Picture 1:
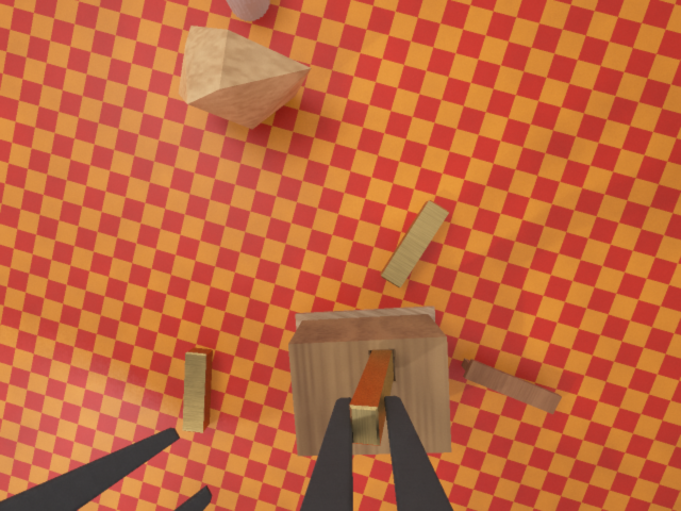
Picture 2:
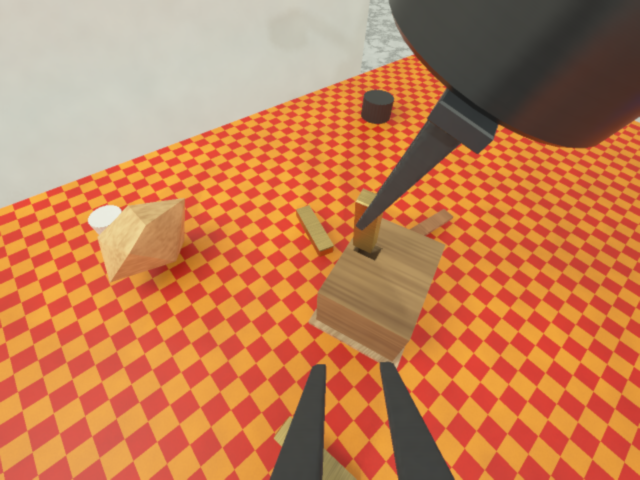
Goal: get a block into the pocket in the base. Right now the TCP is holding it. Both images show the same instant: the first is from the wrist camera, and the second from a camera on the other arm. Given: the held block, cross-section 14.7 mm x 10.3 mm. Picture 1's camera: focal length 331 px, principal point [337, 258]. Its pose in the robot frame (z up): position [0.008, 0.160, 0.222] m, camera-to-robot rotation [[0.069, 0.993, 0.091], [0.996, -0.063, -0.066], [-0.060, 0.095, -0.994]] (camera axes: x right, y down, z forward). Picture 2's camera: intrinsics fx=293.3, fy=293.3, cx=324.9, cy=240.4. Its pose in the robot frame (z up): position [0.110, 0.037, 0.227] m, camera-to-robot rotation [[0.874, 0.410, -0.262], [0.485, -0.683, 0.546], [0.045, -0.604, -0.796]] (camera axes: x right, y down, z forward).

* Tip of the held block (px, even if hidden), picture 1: [383, 362]
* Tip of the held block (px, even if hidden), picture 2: [364, 244]
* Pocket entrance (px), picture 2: [367, 248]
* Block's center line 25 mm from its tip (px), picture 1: [376, 384]
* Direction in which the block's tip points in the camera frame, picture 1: [0.25, -0.10, 0.96]
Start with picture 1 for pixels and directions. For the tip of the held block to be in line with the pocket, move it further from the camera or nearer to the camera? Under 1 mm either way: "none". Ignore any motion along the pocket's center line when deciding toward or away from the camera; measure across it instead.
Further
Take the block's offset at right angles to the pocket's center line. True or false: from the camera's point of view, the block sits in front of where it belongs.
True
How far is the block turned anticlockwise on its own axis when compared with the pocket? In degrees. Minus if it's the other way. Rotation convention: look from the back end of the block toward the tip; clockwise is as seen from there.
0.0
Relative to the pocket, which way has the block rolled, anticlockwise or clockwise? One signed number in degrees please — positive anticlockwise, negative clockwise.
0.0
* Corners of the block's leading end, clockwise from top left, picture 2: [359, 236], [375, 243], [370, 252], [354, 245]
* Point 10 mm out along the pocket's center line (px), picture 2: [370, 240]
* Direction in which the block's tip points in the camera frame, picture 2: [0.06, 0.46, 0.88]
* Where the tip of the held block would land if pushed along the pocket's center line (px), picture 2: [364, 246]
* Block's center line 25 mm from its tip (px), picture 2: [367, 227]
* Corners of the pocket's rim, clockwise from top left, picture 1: [369, 351], [394, 349], [395, 381], [371, 382]
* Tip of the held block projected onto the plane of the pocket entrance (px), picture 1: [382, 360]
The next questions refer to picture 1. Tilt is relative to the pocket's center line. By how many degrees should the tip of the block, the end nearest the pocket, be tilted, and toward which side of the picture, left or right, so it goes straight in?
11.1° to the left
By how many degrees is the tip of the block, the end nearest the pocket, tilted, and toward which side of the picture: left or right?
11.1° to the right
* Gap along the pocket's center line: 3.3 mm
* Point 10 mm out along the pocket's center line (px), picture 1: [384, 374]
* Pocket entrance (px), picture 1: [382, 366]
